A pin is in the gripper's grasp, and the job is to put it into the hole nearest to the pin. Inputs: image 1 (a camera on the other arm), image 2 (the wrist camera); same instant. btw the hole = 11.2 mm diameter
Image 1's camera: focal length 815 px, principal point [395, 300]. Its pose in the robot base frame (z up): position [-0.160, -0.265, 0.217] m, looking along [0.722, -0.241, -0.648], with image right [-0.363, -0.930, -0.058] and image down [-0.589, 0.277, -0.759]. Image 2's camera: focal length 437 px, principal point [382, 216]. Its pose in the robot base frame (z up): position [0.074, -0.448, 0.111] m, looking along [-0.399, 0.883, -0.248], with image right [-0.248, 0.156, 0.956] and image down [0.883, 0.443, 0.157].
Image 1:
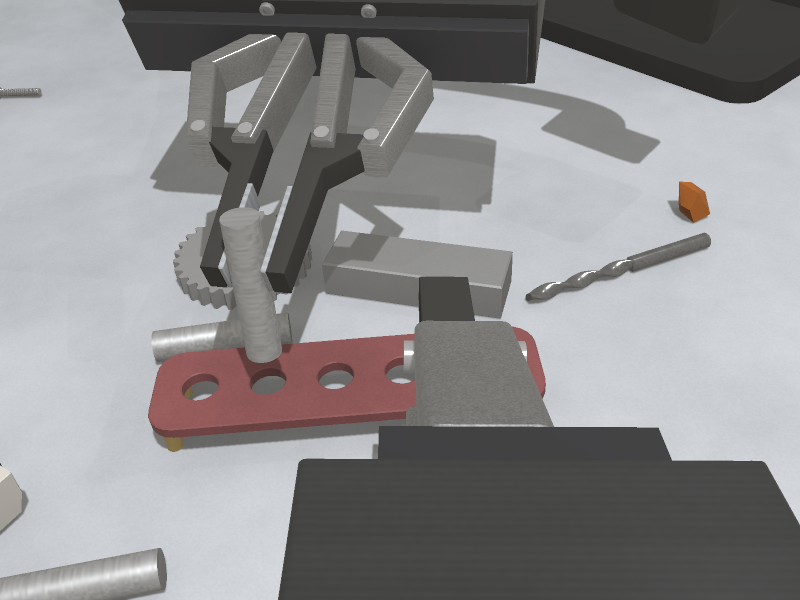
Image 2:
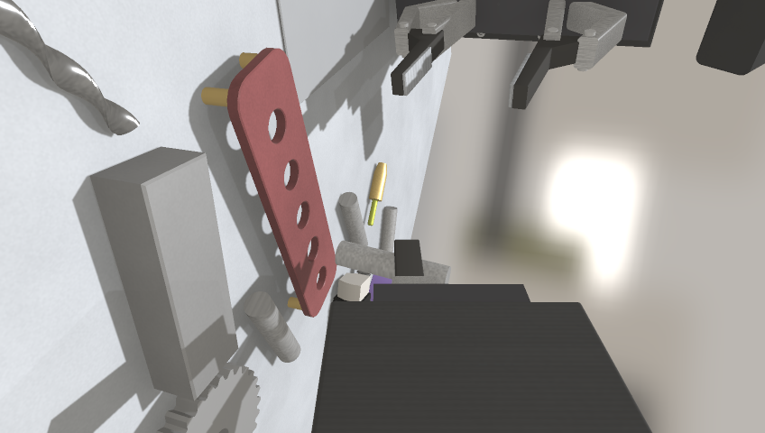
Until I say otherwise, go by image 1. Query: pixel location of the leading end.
[264, 351]
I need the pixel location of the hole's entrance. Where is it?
[267, 380]
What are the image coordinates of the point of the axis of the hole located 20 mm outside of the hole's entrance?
[256, 332]
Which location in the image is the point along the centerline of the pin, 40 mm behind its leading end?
[242, 235]
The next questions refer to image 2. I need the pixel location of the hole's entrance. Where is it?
[313, 249]
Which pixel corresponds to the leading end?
[340, 252]
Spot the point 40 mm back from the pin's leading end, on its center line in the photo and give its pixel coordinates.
[433, 276]
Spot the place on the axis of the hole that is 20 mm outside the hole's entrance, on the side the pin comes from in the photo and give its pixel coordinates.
[357, 258]
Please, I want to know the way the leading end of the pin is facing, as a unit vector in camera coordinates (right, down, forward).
[-0.93, -0.20, 0.31]
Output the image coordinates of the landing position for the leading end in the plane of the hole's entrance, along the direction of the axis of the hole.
[313, 247]
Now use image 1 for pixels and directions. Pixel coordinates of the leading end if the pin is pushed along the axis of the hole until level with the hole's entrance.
[270, 380]
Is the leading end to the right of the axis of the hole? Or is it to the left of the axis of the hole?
right
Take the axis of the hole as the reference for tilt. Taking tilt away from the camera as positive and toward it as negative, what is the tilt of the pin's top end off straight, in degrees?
+4°
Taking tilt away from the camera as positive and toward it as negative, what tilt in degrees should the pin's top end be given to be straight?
-4°
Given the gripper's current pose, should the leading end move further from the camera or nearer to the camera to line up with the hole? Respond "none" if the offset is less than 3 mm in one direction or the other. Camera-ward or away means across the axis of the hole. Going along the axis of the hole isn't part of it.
none
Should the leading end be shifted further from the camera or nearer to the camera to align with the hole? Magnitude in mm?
0 mm
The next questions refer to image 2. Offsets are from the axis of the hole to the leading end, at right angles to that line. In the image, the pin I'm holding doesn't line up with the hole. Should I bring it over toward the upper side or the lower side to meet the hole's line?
lower
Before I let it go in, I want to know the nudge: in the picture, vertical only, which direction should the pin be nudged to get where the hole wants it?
Down
